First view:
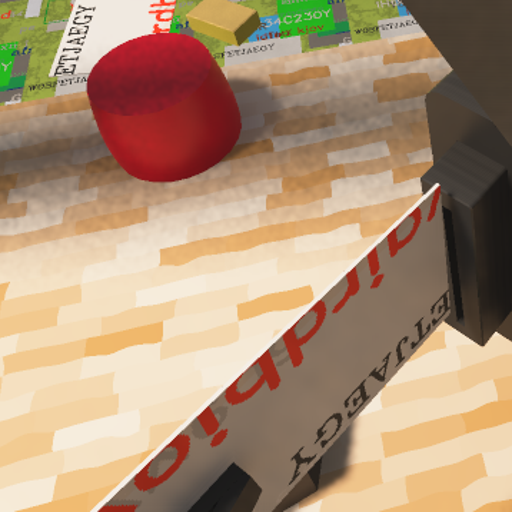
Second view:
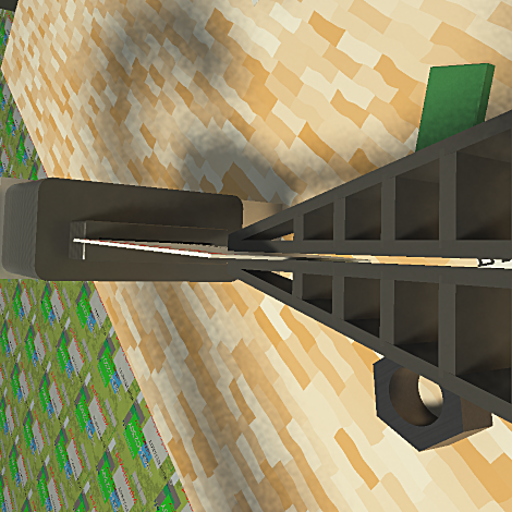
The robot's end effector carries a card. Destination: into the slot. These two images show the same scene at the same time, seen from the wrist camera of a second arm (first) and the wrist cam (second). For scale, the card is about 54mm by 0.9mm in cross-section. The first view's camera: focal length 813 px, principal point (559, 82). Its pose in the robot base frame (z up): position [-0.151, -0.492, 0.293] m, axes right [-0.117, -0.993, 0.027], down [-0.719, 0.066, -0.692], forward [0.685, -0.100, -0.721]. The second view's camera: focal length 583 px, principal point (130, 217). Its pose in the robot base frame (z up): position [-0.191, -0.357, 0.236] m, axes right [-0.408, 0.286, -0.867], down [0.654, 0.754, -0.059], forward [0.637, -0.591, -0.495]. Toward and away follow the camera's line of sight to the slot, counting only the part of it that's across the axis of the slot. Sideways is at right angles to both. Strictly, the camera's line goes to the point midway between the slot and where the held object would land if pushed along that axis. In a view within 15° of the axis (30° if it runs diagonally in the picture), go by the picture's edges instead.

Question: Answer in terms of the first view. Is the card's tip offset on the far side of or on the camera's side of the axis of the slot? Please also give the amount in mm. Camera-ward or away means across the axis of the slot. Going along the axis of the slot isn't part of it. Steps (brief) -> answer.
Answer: The first view: tip at (444, 253), slot at (454, 271)
The second view: tip at (138, 242), slot at (161, 244)
Let g be the gap along the axis, d the offset away from the first view's camera, and s the offset to the right in the first view
s ≈ -4.8 mm
In the first view it looks -1.7 mm out along the axis: 0.93 g + 0.37 d = -1.7
In the second view it looks -8.8 mm out along the axis: 0.54 g + 0.77 d + 0.34 s = -8.8
Solving: g = 2.6 mm, d = -11.1 mm
Answer: 11.1 mm to the camera's side
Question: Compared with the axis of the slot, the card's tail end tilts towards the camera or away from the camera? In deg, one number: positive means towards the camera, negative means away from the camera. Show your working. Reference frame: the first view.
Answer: Tip at (444, 253)
50 mm back along its center line: (284, 419)
If it were straight, that would be at (291, 427)
The difference has a component of 1.1 px towards the camera
At about 0.77 px/mm, that's 1.1 / 0.77 = 1.4 mm
Its tail end leans asin(1.4 / 50) = 2° that way, so its tip points away from the camera
Answer: 2
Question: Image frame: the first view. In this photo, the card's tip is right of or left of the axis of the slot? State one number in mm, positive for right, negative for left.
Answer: -4.8
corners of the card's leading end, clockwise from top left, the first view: (437, 186), (440, 188), (450, 309), (448, 307)
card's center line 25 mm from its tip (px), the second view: (172, 246)
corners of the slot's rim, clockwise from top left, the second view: (99, 237), (217, 243), (216, 249), (98, 244)
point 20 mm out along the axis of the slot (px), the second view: (190, 245)
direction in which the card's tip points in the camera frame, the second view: [-0.46, -0.01, 0.89]
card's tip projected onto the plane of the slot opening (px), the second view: (135, 242)
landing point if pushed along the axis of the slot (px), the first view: (451, 246)
